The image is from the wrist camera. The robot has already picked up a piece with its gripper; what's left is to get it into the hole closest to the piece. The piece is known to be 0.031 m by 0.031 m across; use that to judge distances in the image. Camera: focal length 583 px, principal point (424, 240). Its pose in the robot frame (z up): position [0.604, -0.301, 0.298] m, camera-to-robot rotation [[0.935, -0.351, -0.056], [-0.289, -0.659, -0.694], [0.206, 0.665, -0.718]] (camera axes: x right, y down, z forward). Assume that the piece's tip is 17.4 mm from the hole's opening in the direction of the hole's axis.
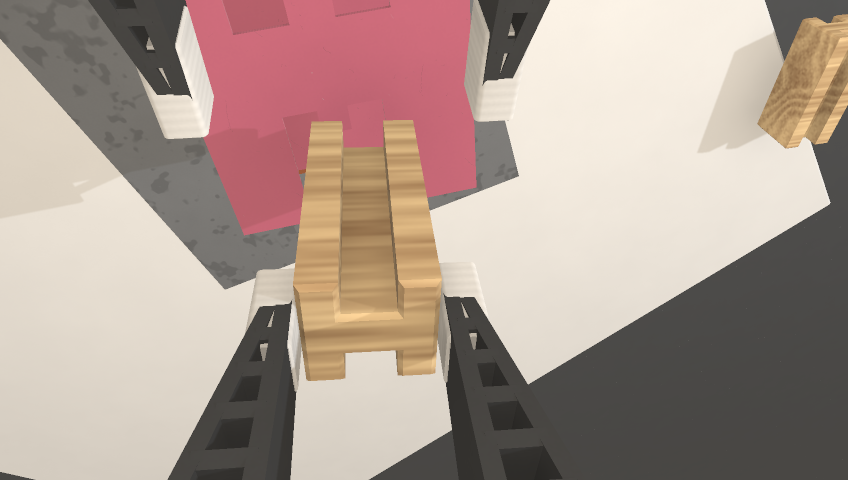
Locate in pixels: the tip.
(364, 162)
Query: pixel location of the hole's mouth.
(341, 149)
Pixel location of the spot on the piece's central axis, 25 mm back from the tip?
(365, 206)
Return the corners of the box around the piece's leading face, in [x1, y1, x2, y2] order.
[316, 122, 408, 199]
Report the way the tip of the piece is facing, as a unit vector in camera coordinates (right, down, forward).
[-0.10, -0.62, 0.78]
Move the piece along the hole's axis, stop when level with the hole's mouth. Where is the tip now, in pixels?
(357, 133)
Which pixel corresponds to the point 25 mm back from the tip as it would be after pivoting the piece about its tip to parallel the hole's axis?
(375, 210)
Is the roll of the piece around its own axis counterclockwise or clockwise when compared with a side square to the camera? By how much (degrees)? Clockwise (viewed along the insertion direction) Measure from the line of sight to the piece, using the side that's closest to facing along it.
0°
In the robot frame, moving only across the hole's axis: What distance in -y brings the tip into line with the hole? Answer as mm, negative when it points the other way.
3.8
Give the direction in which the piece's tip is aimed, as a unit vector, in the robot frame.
[0.08, -0.11, -0.99]
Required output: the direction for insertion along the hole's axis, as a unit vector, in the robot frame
[0.00, 0.00, -1.00]
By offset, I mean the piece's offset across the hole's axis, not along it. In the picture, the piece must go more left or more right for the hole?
More left
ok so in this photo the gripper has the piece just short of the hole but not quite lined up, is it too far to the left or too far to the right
too far to the right
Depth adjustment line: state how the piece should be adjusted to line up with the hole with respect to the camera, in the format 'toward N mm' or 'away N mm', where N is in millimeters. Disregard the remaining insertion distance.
away 5.3 mm
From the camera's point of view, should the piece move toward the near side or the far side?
Toward the far side.
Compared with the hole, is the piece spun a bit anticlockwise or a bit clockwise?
clockwise
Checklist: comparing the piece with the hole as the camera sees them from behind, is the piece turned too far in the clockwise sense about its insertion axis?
Yes
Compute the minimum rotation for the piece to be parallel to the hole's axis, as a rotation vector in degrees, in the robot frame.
[6, 5, 0]
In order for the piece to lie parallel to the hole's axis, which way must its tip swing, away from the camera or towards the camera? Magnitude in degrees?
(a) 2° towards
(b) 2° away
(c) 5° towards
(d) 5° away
c
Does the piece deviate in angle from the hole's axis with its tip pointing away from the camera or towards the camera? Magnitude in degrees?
5° away
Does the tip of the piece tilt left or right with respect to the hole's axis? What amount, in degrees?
6° right
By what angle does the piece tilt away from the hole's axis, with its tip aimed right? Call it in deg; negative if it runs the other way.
6
